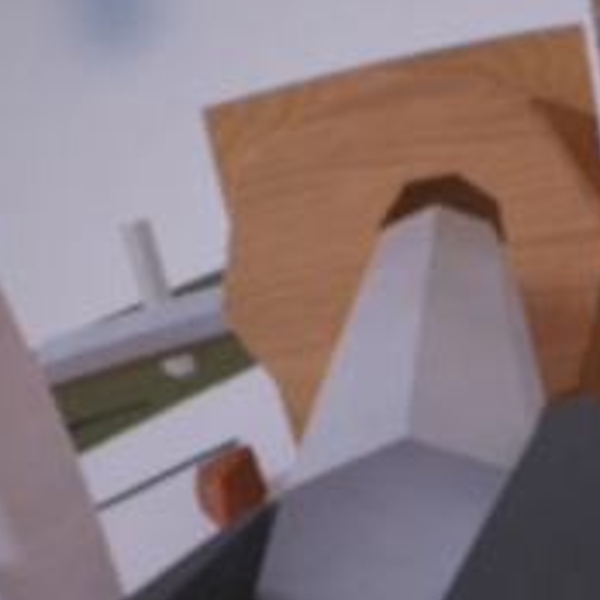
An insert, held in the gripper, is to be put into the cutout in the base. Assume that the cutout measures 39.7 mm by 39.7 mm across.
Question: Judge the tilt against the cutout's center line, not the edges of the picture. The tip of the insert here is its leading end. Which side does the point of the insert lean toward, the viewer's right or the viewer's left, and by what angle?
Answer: The viewer's left, 6°
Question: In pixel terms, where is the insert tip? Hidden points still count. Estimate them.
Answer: [439, 277]
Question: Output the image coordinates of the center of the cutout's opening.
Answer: [442, 236]
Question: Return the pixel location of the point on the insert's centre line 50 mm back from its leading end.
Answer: [435, 337]
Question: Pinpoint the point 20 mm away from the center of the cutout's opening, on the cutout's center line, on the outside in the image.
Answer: [434, 250]
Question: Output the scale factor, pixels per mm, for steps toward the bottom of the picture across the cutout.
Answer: 3.0
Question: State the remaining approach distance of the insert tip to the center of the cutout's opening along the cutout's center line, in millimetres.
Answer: Can't tell exactly from nearly end-on: roughly 32 to 62 mm. A side view would settle it.
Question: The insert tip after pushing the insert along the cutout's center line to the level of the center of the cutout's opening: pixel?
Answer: [460, 234]
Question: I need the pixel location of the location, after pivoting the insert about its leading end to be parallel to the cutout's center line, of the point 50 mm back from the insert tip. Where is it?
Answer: [410, 339]
